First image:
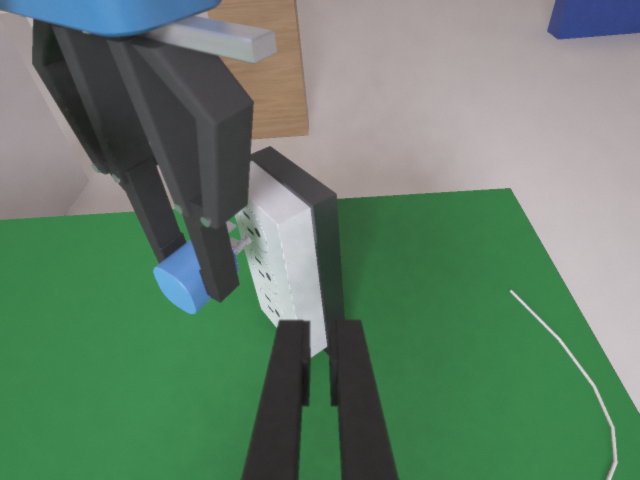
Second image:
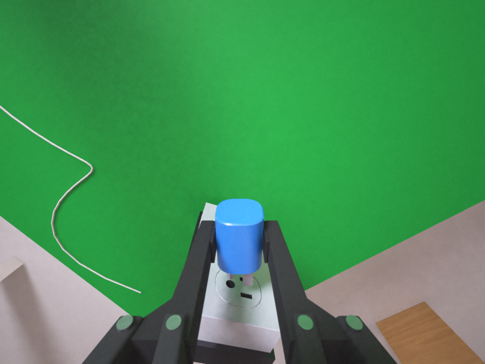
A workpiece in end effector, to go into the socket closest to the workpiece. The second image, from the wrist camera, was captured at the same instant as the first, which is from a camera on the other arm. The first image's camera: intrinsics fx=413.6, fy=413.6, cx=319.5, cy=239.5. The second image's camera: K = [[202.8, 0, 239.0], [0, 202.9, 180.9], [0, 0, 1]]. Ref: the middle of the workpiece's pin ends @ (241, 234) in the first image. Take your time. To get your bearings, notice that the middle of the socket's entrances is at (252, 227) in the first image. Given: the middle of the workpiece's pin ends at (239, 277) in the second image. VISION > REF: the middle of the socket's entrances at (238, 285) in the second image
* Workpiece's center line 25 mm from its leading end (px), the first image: (209, 261)
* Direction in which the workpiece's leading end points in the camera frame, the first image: [0.56, -0.58, 0.59]
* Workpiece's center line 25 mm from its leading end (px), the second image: (239, 246)
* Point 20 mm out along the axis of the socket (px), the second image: (248, 263)
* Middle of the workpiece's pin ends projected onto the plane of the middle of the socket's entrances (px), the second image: (235, 286)
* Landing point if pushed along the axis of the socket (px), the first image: (254, 228)

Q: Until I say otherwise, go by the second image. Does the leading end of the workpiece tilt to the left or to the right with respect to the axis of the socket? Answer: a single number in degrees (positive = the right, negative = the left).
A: 18

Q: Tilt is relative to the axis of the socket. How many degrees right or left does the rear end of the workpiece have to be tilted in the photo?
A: 18° right.

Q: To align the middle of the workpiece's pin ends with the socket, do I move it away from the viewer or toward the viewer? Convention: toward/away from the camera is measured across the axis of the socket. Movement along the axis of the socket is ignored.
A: Away

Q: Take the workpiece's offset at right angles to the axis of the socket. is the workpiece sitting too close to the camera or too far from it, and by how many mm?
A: too close to the camera, 2.2 mm

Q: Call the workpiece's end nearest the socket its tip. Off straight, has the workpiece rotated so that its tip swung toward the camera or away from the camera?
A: Away from the camera
